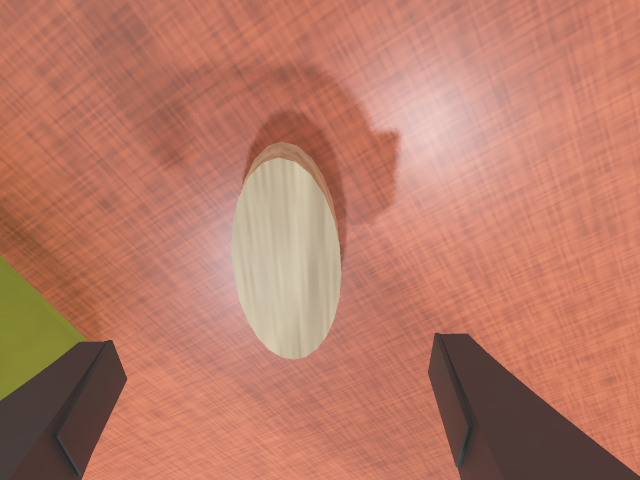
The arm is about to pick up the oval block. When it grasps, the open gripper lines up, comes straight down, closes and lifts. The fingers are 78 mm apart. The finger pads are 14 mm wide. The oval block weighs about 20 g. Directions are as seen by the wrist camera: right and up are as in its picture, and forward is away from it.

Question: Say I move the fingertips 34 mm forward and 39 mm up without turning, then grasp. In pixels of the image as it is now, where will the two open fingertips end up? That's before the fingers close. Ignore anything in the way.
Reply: [169, 214] and [403, 209]

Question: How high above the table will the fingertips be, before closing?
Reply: 5 mm

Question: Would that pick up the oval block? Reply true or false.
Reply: true
